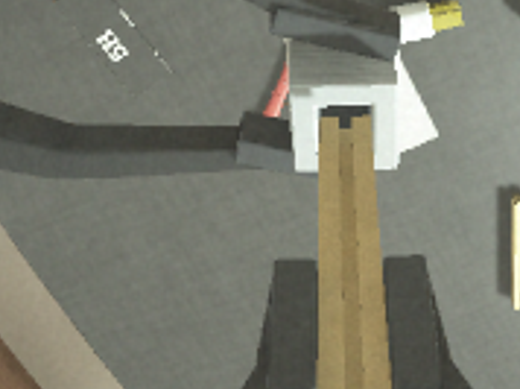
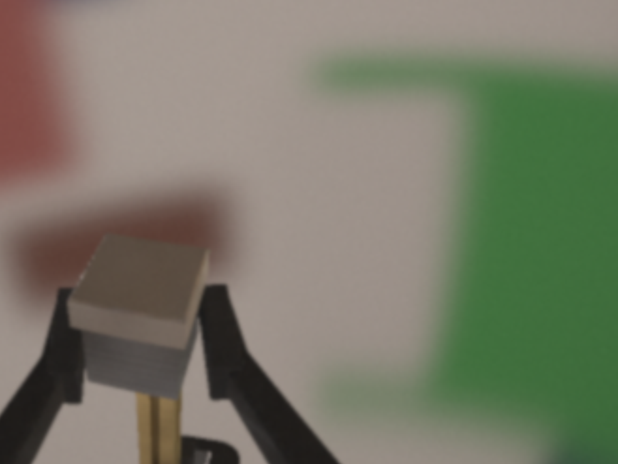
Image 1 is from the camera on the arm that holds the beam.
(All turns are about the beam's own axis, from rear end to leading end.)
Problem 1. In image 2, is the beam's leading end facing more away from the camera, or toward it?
Toward
